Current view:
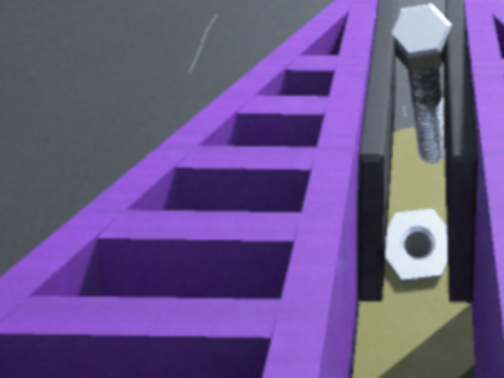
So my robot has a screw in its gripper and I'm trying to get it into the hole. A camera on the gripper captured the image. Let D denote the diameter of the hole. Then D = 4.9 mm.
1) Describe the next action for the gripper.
Swing the screw's top 3° right and 8° to the far side, pivoting on its tip. Move the screw 1.8 mm left and 7.1 mm to the far side. Then guide it straight in.

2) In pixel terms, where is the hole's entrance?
(417, 243)

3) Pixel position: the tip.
(431, 150)

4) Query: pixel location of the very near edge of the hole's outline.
(417, 257)

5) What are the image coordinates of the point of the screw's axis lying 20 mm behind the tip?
(425, 83)

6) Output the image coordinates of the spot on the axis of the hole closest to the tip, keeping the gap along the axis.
(420, 105)

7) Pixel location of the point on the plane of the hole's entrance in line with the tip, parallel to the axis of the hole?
(427, 285)
